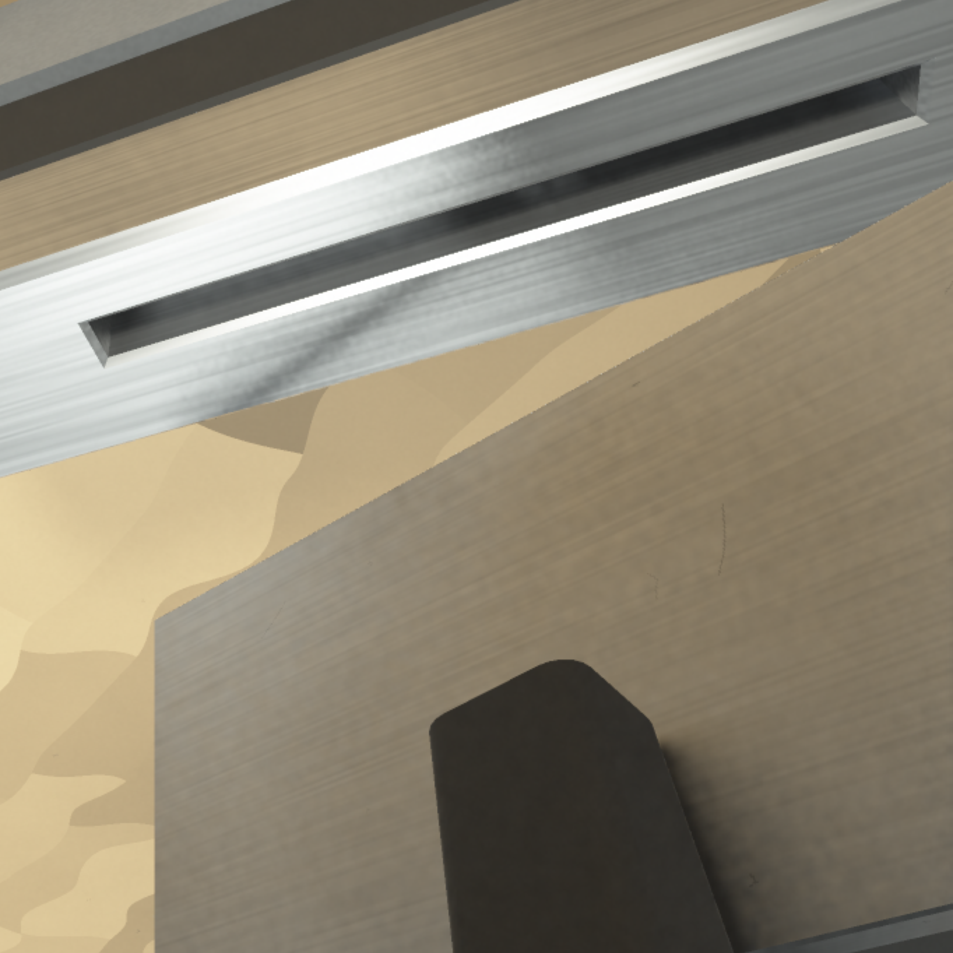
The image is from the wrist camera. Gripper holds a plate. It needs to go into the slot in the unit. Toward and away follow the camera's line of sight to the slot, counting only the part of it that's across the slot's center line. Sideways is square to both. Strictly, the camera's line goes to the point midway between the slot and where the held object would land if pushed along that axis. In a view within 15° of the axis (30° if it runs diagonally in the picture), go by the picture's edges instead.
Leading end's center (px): (501, 446)
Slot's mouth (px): (475, 230)
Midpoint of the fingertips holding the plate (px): (612, 789)
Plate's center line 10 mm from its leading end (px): (532, 558)
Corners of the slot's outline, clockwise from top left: (87, 326), (925, 68), (920, 119), (107, 362)
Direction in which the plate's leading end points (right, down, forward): [-0.05, -0.76, 0.65]
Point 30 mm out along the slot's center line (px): (559, 483)
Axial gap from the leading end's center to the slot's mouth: 21 mm
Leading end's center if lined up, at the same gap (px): (529, 392)
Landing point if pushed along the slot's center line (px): (454, 281)

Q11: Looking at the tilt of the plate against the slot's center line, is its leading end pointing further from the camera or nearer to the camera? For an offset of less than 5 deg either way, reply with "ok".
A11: Nearer

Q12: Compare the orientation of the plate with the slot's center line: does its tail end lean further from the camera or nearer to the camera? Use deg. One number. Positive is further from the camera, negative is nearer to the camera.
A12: 6

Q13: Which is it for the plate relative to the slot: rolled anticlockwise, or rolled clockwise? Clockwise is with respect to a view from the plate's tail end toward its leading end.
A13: Anticlockwise

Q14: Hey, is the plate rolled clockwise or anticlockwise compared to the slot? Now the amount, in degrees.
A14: 23 deg anticlockwise

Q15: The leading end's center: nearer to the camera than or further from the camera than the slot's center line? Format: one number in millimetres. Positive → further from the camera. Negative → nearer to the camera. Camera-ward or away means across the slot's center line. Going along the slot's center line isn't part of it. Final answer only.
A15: 4

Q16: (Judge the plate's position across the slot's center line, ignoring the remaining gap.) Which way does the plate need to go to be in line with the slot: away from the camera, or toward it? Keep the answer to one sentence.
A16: It needs to go toward the camera.
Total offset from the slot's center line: 5 mm
